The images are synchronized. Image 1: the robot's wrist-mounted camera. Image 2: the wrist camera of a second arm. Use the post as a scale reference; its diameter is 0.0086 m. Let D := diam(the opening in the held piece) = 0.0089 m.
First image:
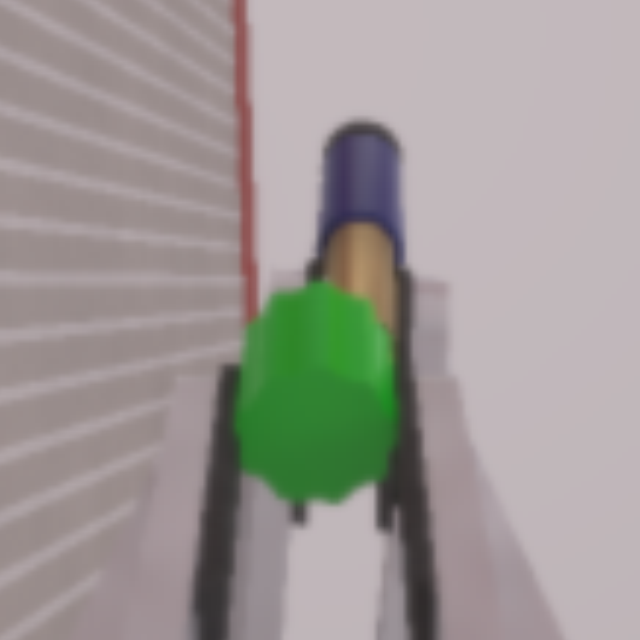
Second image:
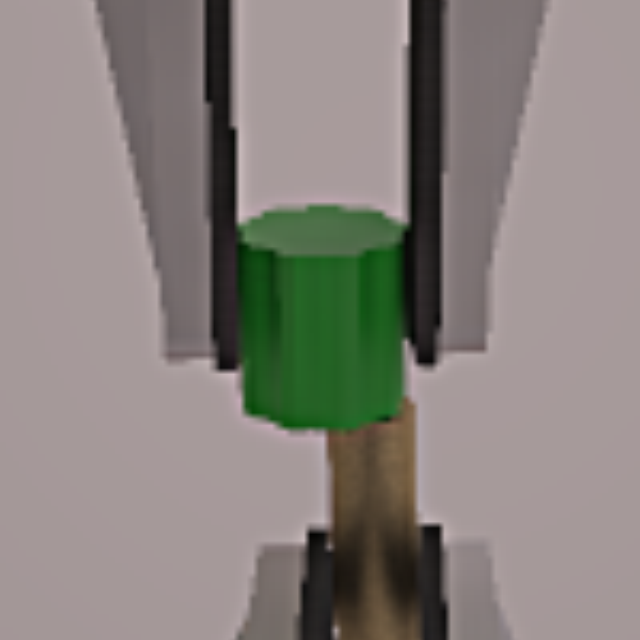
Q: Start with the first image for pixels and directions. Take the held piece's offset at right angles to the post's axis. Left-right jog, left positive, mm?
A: -4.6 mm
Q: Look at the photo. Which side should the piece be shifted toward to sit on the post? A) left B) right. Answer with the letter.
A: B
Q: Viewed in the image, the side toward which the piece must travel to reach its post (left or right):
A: Right
